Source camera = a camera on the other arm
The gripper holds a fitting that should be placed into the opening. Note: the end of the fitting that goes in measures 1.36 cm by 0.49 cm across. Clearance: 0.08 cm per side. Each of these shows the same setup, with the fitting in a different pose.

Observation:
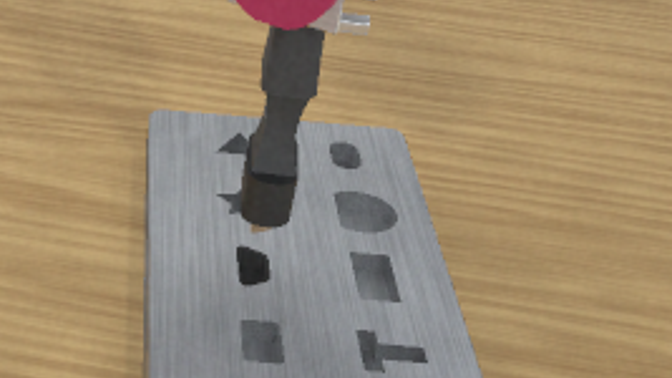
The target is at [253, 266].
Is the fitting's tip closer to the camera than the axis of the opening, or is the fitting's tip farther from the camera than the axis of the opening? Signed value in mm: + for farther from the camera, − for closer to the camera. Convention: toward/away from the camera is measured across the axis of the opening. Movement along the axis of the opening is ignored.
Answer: 3

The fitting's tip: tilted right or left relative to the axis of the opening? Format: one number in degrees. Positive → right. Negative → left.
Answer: 0

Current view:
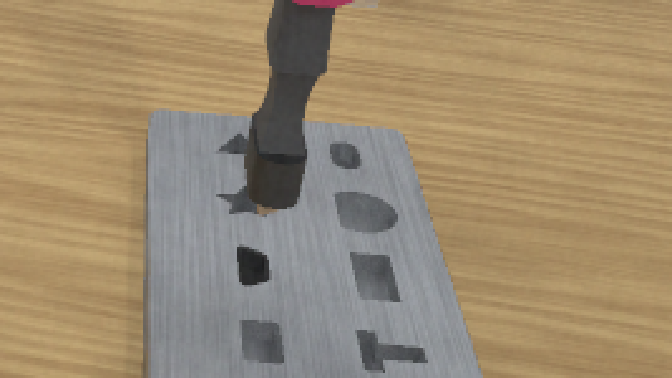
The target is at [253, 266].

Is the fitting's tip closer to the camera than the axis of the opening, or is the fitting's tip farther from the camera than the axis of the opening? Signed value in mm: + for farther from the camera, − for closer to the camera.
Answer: 0

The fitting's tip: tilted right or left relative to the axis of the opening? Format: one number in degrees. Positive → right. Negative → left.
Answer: 0

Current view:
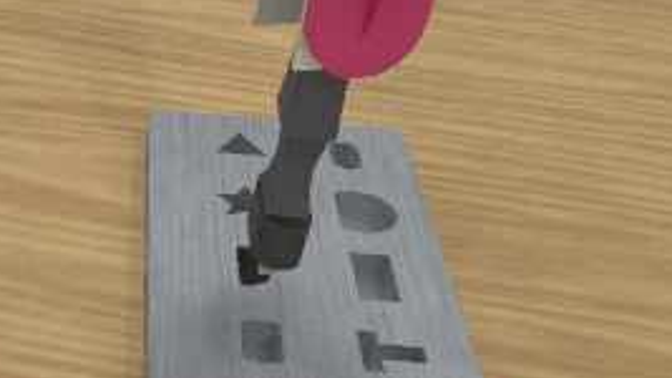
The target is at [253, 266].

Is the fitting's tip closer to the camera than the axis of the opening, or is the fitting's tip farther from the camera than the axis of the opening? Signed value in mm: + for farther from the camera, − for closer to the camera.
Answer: -6

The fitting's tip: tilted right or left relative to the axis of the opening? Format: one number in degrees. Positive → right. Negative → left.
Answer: -3

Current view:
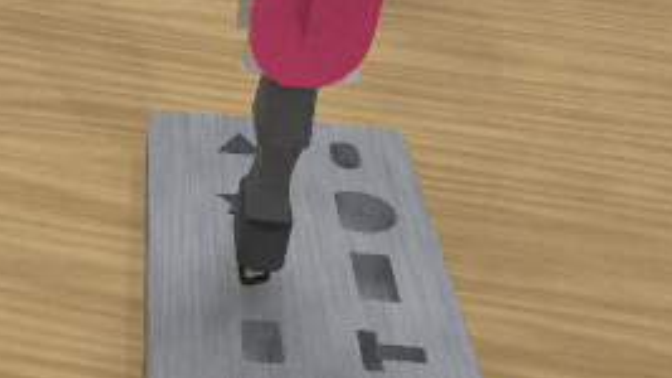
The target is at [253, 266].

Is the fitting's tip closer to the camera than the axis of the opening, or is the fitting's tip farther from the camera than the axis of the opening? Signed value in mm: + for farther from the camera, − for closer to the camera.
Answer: 0

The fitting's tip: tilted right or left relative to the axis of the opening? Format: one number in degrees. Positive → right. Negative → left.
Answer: 0

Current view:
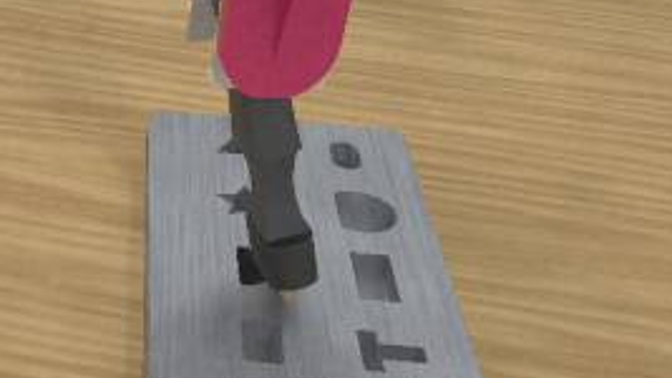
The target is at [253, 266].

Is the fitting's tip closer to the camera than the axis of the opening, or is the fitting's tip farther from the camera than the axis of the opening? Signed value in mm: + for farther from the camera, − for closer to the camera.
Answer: -8

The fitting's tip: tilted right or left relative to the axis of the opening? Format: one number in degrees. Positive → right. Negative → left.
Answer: 18

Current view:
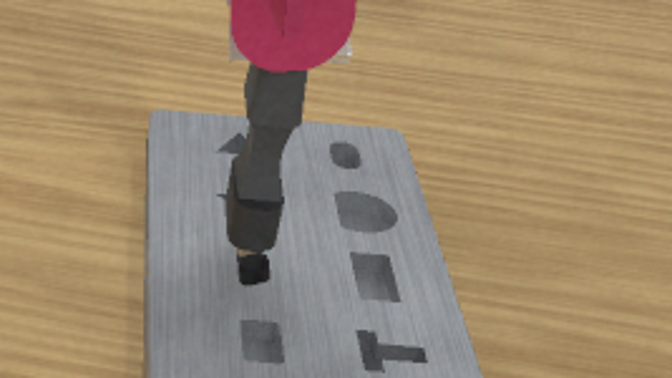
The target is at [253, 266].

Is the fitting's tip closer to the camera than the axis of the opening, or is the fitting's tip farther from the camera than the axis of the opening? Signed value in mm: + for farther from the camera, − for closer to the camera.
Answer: 4

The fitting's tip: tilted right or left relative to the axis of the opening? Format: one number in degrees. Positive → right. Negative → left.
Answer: 0

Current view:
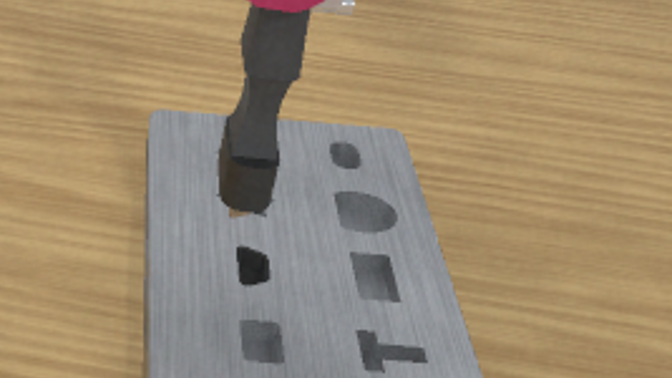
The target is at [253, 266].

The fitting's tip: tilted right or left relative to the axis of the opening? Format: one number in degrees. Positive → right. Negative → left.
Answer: -2

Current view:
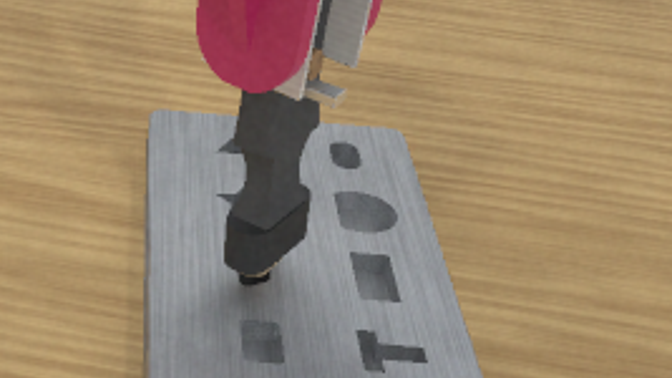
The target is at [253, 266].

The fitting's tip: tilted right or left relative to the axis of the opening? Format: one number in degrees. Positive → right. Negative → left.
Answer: 5
